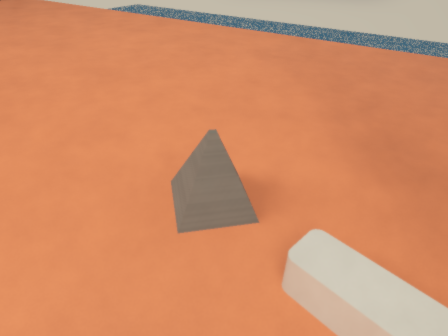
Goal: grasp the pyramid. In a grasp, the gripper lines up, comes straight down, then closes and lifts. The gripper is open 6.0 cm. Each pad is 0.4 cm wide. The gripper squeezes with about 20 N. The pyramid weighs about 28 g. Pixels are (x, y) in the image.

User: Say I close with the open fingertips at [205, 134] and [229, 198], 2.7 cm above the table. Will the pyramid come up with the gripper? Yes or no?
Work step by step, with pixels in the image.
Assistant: Way in: clear.
The fingers overlap it by 1.8 cm from their tips.
Width at the pads: 1.8 cm
Once gripped, the pads press on it about 25° from head-on.
Weight: about 28 g
Center of mass: [212, 183], 0.2 cm horizontally from the middle of where it's gripped
The pads can hold that.
Answer: Yes
